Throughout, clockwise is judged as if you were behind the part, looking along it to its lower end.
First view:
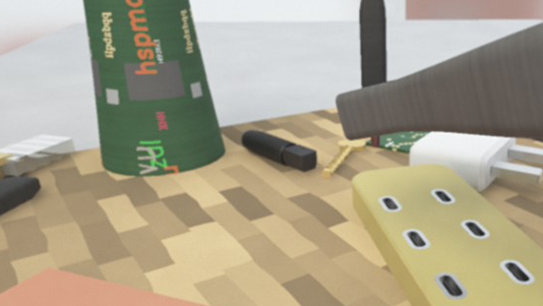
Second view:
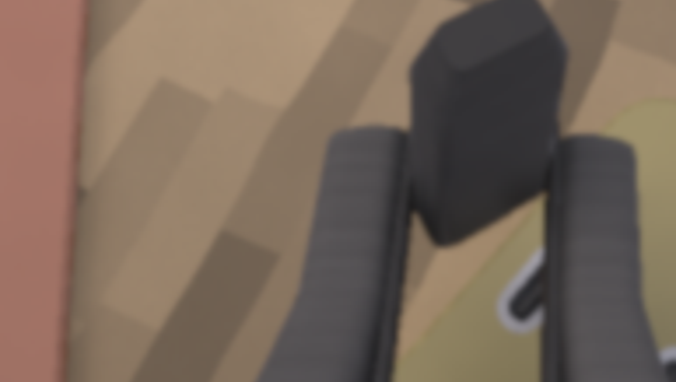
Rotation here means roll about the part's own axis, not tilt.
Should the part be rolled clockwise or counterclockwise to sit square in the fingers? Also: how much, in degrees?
Clockwise, 32 degrees
